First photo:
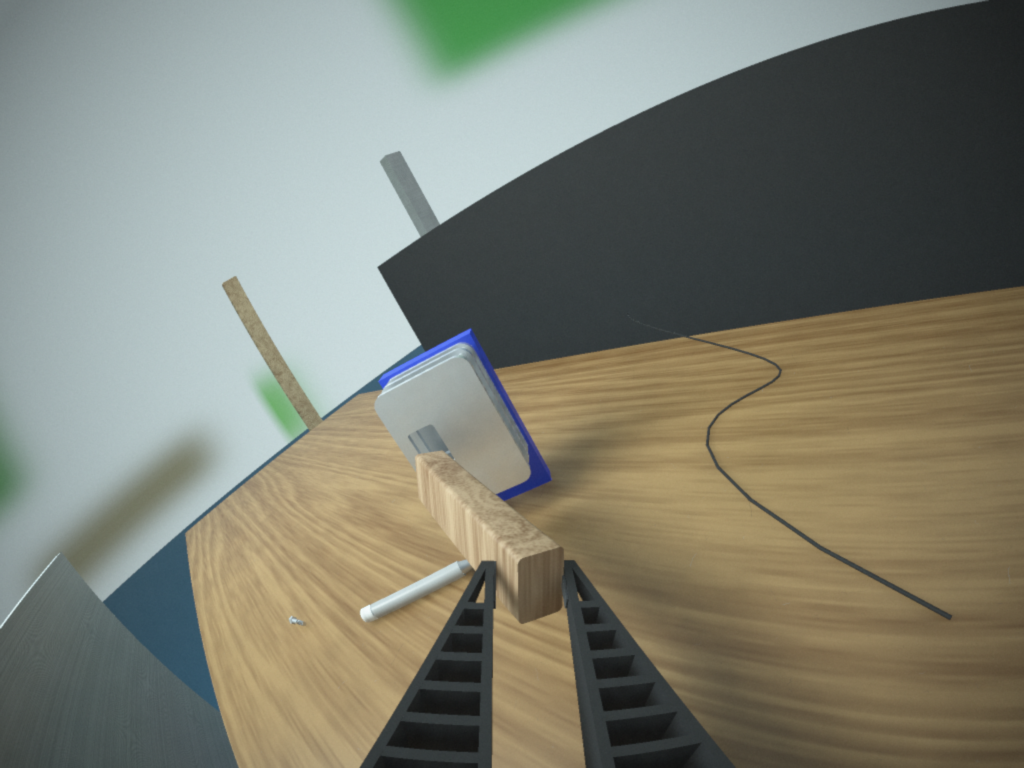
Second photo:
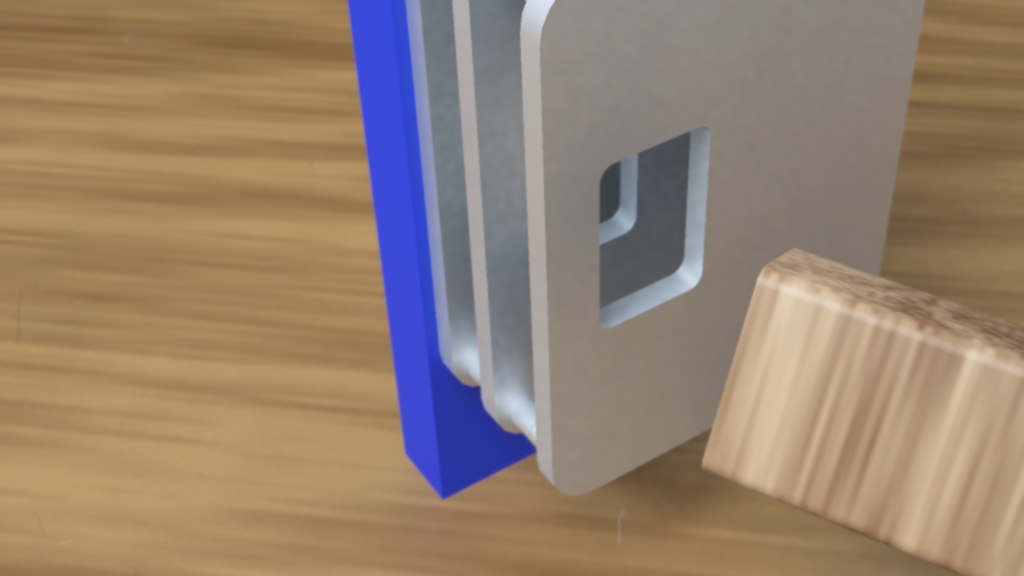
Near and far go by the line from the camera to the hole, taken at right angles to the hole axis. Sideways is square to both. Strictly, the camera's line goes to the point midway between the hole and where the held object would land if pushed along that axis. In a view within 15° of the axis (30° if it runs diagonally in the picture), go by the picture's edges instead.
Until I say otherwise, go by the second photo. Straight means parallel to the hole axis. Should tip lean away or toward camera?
away

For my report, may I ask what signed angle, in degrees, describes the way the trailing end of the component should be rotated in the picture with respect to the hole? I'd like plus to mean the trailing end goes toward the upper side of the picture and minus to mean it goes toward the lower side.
-20°

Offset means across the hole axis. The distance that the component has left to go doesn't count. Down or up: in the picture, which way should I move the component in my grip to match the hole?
up

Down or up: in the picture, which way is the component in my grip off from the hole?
down

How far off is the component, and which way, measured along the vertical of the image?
4.7 mm toward the bottom

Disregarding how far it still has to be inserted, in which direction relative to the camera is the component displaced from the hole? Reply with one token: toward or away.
away

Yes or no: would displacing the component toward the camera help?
Yes
